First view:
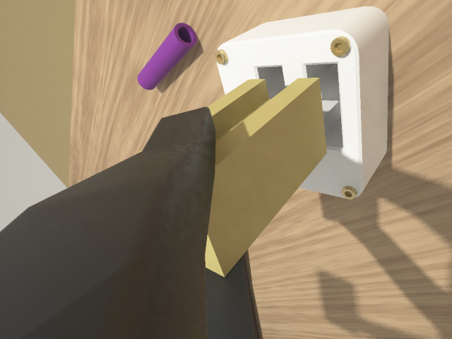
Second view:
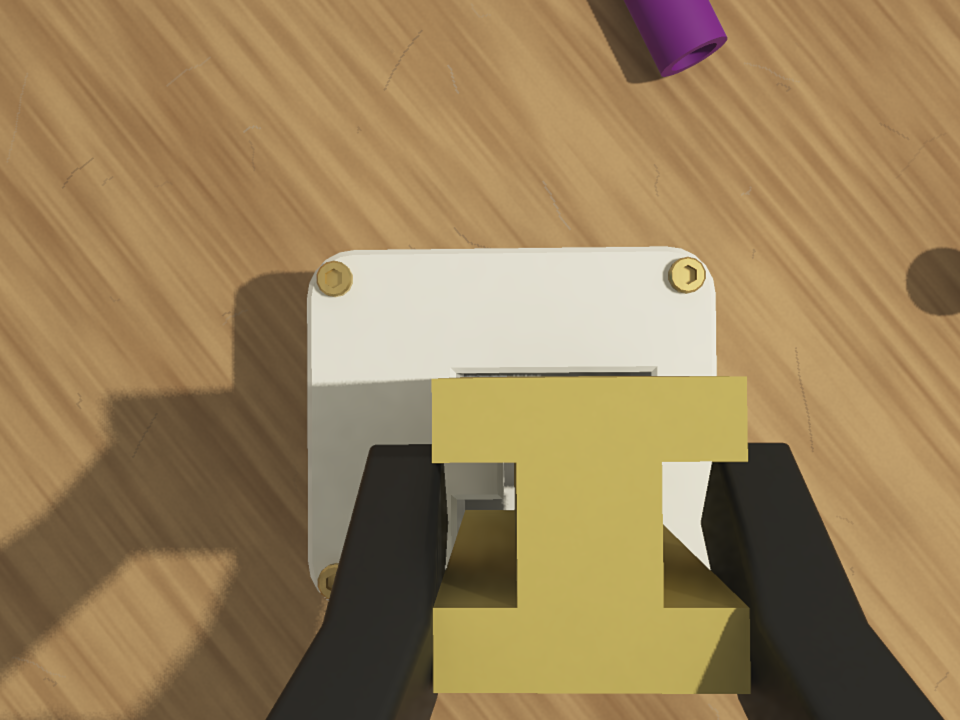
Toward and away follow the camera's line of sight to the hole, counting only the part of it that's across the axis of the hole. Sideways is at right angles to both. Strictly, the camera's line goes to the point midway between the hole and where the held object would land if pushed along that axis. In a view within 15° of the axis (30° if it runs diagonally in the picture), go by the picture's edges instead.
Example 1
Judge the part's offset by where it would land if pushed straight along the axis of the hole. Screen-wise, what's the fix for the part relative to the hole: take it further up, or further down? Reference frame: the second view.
Take it further down on the screen.
